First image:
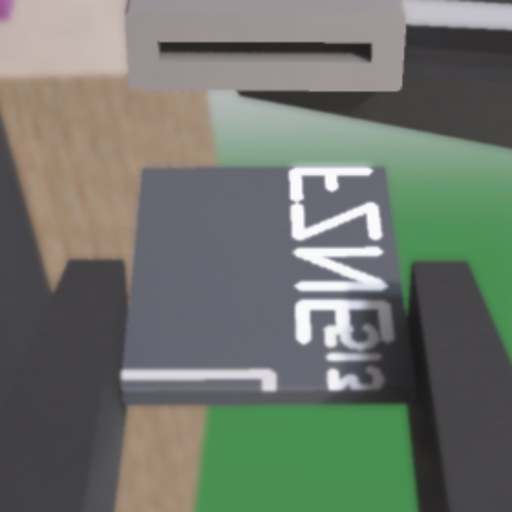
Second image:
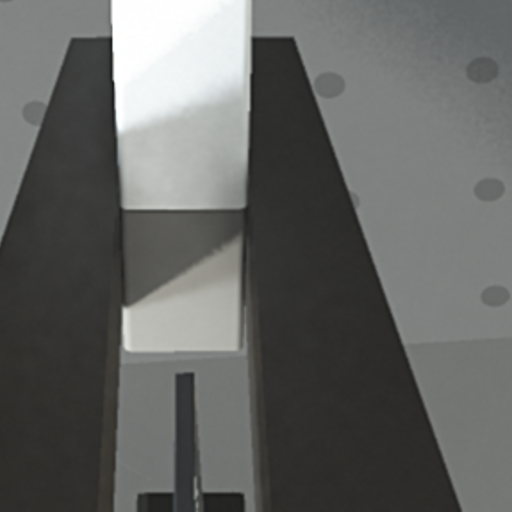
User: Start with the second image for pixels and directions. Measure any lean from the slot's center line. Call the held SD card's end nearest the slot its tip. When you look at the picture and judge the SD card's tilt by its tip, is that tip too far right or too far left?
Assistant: The tip is too far left.

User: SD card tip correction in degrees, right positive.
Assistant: 3

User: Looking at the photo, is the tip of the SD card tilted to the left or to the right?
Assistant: To the left.
